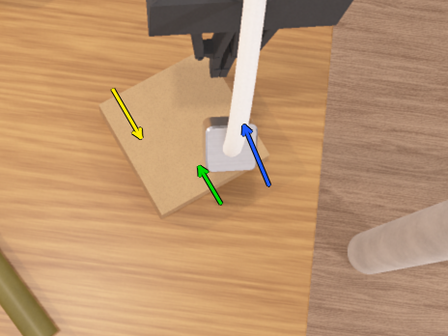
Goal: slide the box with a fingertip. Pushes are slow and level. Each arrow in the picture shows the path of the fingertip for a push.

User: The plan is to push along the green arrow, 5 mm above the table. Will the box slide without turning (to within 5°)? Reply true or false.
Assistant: true
